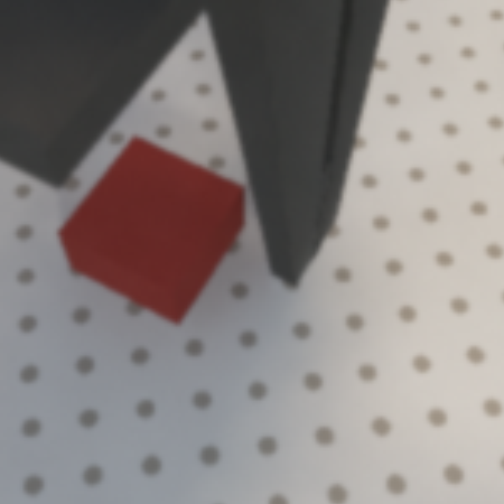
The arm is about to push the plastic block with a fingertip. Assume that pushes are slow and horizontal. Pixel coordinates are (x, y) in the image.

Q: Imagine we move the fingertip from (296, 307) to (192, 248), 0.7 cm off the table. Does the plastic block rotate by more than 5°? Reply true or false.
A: false

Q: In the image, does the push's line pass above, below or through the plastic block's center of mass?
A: Through it

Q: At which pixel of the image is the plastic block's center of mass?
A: (156, 228)

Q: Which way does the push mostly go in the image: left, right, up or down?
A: left
